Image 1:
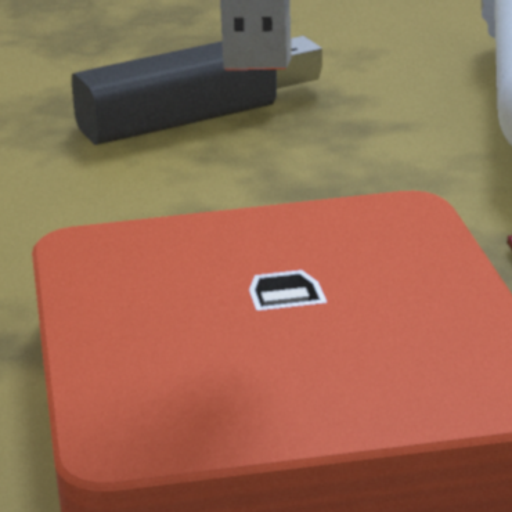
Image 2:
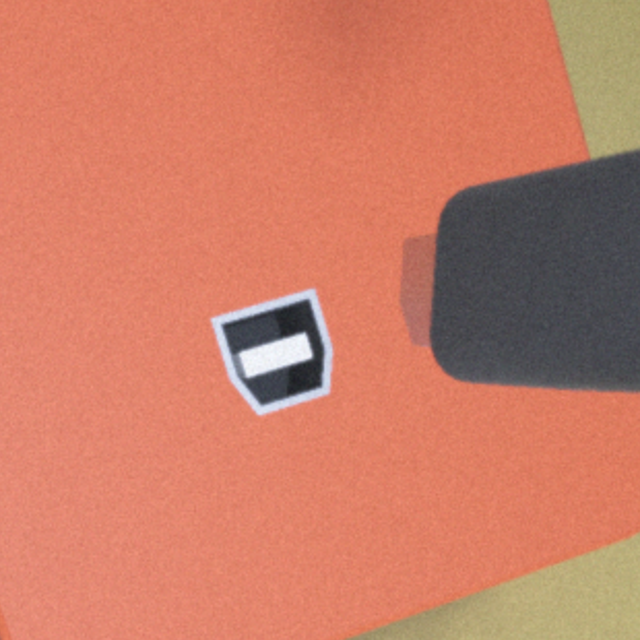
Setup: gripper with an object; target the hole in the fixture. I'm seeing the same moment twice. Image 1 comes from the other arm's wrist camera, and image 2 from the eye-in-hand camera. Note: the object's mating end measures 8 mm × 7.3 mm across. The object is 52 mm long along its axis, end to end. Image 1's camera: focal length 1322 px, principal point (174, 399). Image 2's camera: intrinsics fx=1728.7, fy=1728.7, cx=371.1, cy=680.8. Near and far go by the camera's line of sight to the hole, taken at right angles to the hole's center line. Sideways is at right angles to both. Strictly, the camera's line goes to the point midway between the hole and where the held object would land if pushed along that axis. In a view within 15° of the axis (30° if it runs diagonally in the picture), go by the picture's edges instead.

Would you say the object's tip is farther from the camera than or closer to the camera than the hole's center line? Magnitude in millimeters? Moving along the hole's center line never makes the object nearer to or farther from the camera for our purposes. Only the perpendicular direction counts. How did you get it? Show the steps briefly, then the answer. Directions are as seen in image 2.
Image 2: leading end at (450, 296), hole at (278, 354)
Image 1: leading end at (259, 61), hole at (285, 289)
Let g be the gap along the axis, d the offset away from image 2's camera, and s the offset downward in image 2
s ≈ 0.4 mm
In image 2 it looks 12.9 mm out along the axis: 0.28 g + 0.96 d = 12.9
In image 1 it looks 29.1 mm out along the axis: 0.85 g - 0.14 d + 0.5 s = 29.1
Solving: g = 34.6 mm, d = 3.4 mm
Final answer: 3.4 mm farther
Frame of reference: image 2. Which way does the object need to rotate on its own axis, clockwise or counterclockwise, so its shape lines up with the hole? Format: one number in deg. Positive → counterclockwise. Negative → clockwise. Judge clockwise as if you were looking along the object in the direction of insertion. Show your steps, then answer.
Across its leading end, its midline runs from (446, 348) to (454, 244)
Matched to the hole, that would run from (462, 346) to (438, 245)
So it's rolled about 20° clockwise
Final answer: 20
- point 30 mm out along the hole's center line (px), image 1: (285, 91)
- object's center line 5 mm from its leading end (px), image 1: (258, 22)
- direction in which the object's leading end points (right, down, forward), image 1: [0.07, 0.86, 0.50]
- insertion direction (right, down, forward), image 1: [0.05, 0.81, 0.59]
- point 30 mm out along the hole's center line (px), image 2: (387, 313)
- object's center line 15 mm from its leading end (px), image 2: (545, 288)
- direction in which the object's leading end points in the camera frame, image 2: [-0.36, -0.17, 0.92]
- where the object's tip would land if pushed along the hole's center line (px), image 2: (313, 346)
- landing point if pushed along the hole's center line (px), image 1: (261, 291)
